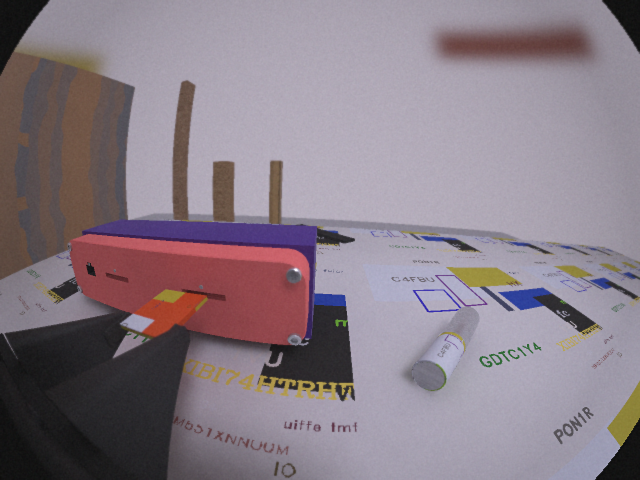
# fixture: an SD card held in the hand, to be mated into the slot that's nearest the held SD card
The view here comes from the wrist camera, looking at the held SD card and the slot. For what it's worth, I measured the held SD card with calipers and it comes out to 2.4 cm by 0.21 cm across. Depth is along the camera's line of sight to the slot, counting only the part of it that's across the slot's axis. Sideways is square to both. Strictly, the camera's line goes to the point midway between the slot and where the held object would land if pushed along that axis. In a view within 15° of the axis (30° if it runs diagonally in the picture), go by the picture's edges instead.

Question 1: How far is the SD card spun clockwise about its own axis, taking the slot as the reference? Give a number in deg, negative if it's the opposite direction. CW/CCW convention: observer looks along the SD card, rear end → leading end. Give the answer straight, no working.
-2

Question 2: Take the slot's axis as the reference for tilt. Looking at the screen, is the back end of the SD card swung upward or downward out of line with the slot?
upward

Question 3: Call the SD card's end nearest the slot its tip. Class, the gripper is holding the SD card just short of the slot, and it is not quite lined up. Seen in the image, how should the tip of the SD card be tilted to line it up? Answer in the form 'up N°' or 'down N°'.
up 2°

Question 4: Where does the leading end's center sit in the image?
(185, 294)

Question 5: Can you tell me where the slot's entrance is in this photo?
(202, 295)

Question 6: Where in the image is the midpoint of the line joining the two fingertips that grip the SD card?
(153, 324)

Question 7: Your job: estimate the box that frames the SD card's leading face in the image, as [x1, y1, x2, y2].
[166, 289, 207, 299]

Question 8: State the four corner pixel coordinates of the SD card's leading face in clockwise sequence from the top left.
(166, 289), (206, 295), (207, 299), (167, 293)

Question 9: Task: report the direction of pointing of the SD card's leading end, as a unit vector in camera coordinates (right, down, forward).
[0.03, -0.23, 0.97]

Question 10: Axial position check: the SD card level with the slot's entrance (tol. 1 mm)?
no

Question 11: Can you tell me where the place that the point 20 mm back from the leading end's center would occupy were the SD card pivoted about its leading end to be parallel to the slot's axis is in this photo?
(160, 317)

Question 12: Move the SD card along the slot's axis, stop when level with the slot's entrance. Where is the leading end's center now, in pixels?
(195, 285)
